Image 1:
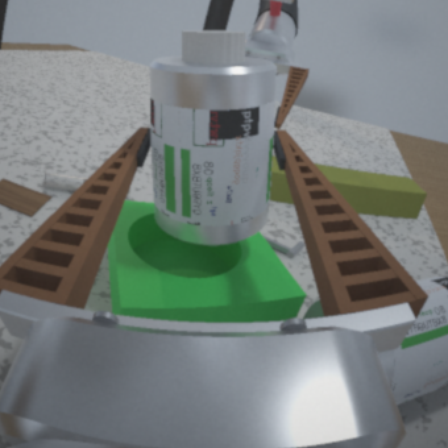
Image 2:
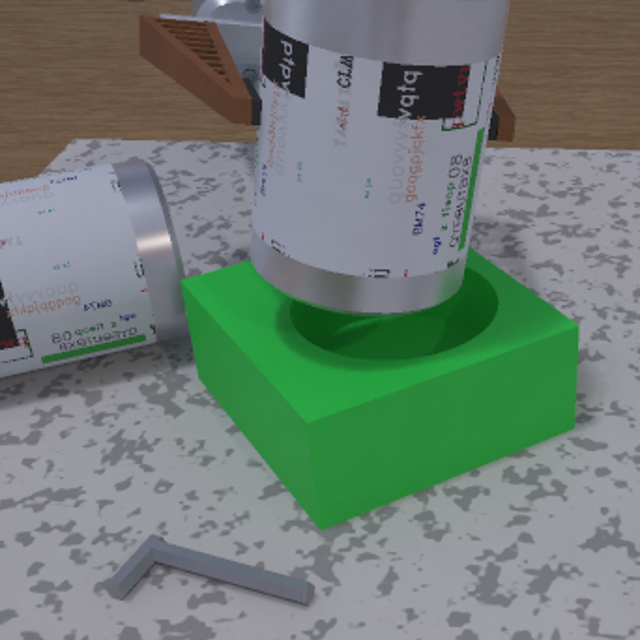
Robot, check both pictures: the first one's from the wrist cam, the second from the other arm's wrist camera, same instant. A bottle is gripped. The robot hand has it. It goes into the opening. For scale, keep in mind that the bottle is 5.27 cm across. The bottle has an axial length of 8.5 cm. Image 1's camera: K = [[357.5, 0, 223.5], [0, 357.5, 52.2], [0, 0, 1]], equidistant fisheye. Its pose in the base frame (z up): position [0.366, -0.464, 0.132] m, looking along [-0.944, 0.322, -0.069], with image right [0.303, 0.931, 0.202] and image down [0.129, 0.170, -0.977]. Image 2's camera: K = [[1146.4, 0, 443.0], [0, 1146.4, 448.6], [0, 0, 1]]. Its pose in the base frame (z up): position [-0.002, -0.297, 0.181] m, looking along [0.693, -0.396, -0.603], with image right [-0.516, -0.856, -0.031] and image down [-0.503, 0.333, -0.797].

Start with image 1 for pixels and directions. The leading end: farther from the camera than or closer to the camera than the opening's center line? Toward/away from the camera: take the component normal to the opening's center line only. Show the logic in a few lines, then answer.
Image 1: leading end at [211, 216], opening at [185, 241]
Image 2: leading end at [357, 269], opening at [394, 304]
Let g be the gap along the axis, d the offset away from image 1's camera, and s the offset to the right in image 1
s ≈ 9.3 mm
In image 1 it looks 14.3 mm out along the axis: 0.82 g + 0.57 d - 0.02 s = 14.3
In image 2 it looks 9.0 mm out along the axis: 0.87 g - 0.49 d - 0.06 s = 9.0
Solving: g = 14.0 mm, d = 5.3 mm
Final answer: Farther
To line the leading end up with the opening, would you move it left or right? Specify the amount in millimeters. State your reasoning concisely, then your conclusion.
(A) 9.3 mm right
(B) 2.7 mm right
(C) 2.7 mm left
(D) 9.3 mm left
Leading end at [211, 216], opening at [185, 241]
Gap along the axis ≈ 14.0 mm
Pushed straight in, it lands at [205, 239]
Its miss has a component of 19.7 px right
Scale that way ≈ 2.11 px/mm
Offset = 19.7 / 2.11 = 9.3 mm
Final answer: D
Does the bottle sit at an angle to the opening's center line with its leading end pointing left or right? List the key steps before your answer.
Leading end at [211, 216]
50 mm back along its center line: [212, 114]
If it were straight, that would be at [233, 116]
The difference has a component of 21.4 px left
At about 2.34 px/mm, that's 21.4 / 2.34 = 9.1 mm
Its back end leans asin(9.1 / 50) = 10° that way, so its leading end points right
Final answer: Right
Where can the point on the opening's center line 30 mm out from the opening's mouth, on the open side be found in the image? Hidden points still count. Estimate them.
[196, 187]
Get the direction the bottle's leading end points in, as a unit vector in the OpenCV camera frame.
[-0.02, 1.00, 0.08]
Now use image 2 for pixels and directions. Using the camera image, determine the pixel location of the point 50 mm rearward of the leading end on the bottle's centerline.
[380, 66]
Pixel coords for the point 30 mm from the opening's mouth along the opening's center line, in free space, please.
[387, 196]
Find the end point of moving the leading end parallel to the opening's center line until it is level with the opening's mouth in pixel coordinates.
[361, 318]
